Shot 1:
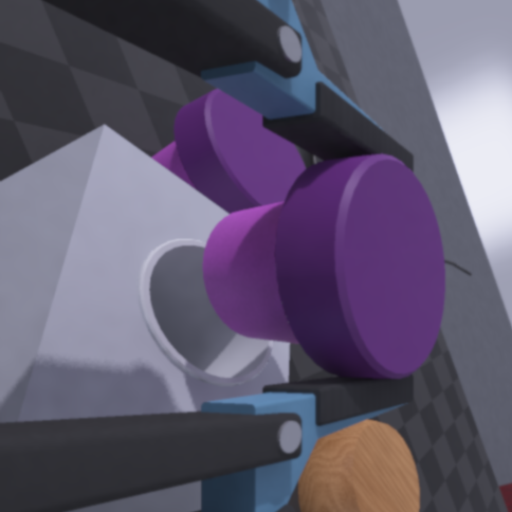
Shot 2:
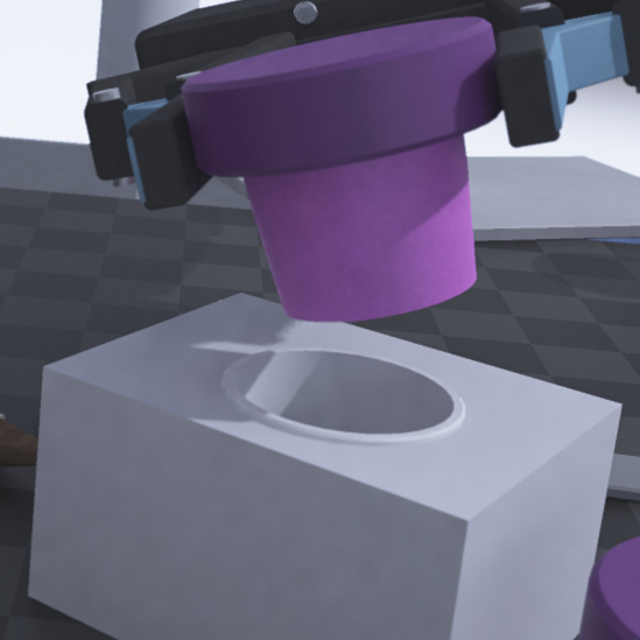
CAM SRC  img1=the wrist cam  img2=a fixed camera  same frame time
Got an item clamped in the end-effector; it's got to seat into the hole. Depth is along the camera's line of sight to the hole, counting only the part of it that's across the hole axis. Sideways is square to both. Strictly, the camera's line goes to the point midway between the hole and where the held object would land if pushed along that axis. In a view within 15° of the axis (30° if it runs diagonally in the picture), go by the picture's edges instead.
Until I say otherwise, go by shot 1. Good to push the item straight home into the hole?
Not yet. Swing the item's tail end 16 deg toward the top of the picture and 8 deg away from the viewer, pivoting on its leading end. Move the item 0.004 m toward the bottom of the picture and 0.001 m away from the viewer. Then guide it straight in.
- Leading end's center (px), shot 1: (257, 275)
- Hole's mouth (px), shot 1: (217, 311)
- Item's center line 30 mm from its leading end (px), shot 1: (376, 270)
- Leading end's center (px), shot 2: (378, 292)
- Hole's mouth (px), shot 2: (342, 389)
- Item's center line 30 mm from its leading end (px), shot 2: (340, 94)
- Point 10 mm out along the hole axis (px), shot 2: (350, 326)
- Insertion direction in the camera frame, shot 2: [-0.07, 0.96, 0.27]
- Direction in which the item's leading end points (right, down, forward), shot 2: [0.22, 0.96, 0.16]
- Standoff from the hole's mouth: 0.015 m
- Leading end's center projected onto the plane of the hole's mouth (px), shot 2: (366, 387)
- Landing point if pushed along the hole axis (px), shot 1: (204, 297)
